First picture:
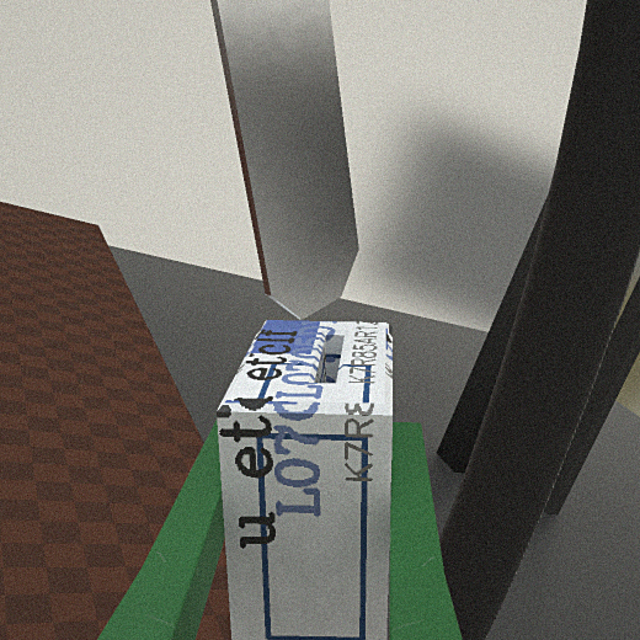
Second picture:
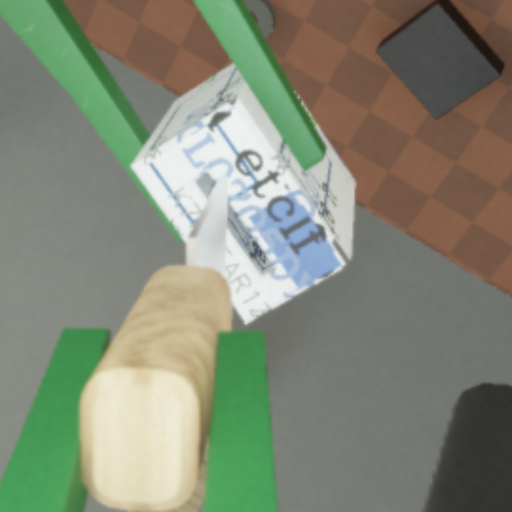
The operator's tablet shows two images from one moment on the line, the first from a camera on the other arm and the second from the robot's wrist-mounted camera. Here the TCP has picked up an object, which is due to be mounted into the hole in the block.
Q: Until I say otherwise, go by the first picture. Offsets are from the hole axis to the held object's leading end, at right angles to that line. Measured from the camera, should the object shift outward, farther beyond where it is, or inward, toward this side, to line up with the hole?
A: Outward
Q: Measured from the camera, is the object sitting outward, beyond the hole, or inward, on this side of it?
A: Inward
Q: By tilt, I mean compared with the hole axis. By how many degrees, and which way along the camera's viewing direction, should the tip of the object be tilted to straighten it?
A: 5° toward the camera
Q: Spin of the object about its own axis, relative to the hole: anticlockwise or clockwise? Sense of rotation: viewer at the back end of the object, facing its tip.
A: Clockwise
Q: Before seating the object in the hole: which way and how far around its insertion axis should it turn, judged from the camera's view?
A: counterclockwise 35°
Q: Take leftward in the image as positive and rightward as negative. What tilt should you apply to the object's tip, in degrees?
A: 7°
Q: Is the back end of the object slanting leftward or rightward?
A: It slants leftward.
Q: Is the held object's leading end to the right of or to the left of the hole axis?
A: Left
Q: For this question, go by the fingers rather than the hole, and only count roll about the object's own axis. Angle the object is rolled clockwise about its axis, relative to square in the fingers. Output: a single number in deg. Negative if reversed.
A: 1
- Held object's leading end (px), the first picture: [320, 307]
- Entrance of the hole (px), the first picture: [330, 354]
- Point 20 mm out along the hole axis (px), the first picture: [329, 261]
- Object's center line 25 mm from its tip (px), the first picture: [302, 183]
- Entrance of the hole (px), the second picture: [234, 226]
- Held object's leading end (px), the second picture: [225, 227]
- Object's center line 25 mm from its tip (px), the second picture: [215, 250]
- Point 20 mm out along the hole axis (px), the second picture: [224, 257]
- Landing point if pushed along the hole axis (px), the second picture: [231, 210]
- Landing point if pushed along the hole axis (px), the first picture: [321, 360]
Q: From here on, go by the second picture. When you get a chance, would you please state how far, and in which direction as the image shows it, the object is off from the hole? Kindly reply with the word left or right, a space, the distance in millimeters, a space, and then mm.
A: left 2.1 mm
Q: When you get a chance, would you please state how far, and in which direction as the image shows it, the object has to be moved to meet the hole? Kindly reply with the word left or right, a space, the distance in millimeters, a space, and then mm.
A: right 2.1 mm
